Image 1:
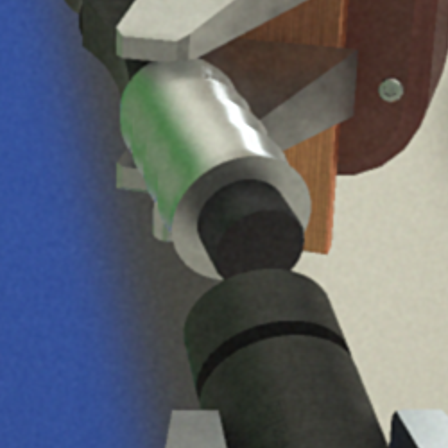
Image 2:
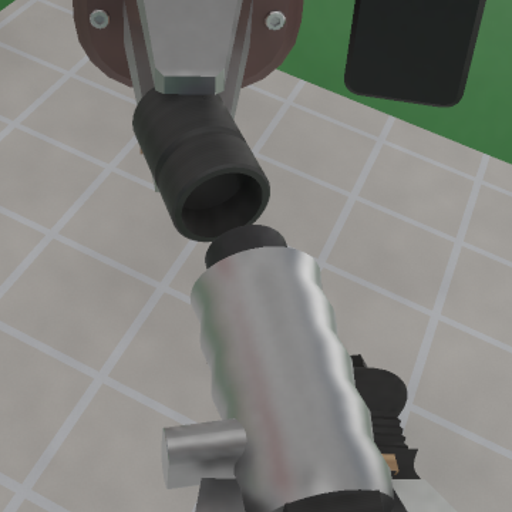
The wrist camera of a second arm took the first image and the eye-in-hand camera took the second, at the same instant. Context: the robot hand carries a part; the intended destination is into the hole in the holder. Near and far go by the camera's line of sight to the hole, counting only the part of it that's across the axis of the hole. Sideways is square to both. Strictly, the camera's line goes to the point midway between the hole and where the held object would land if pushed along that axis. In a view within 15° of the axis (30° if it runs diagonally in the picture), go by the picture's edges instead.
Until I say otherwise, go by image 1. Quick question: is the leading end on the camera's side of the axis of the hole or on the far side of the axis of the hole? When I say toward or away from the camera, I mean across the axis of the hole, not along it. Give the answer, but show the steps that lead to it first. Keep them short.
Image 1: leading end at [260, 249], hole at [256, 322]
Image 2: leading end at [244, 250], hole at [222, 206]
Let g be the gap along the axis, d the offset away from image 1's camera, and s the offset to the right in image 1
s ≈ 2.7 mm
In image 1 it looks 7.3 mm out along the axis: 0.73 g - 0.68 d + 0.01 s = 7.3
In image 2 it looks 0.0 mm across the axis (right is positive): -0.75 d + 0.66 s = 0.0
Solving: g = 12.2 mm, d = 2.4 mm
Answer: Far side
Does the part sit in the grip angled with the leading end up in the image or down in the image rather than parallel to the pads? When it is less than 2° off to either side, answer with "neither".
Down
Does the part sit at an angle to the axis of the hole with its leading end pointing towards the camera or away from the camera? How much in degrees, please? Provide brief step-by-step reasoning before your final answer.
Leading end at [260, 249]
50 mm back along its center line: [149, 65]
If it were straight, that would be at [182, 26]
The difference has a component of 24.2 px away from the camera
At about 5.72 px/mm, that's 24.2 / 5.72 = 4.2 mm
Its back end leans asin(4.2 / 50) = 5° that way, so its leading end points towards the camera
Answer: Towards, 5°
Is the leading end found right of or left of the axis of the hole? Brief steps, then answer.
Leading end at [260, 249], hole at [256, 322]
Gap along the axis ≈ 12.1 mm
Pushed straight in, it lands at [288, 329]
Its miss has a component of 27.2 px right
Scale that way ≈ 10.07 px/mm
Offset = 27.2 / 10.07 = 2.7 mm
Answer: Right
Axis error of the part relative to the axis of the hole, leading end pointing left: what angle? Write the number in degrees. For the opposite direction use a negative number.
-7
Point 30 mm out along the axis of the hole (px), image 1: [200, 146]
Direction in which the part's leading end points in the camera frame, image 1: [0.21, 0.45, -0.87]
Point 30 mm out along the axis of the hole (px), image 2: [305, 372]
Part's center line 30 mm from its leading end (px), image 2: [305, 466]
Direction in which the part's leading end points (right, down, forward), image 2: [-0.15, -0.76, 0.64]
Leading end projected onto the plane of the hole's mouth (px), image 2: [214, 190]
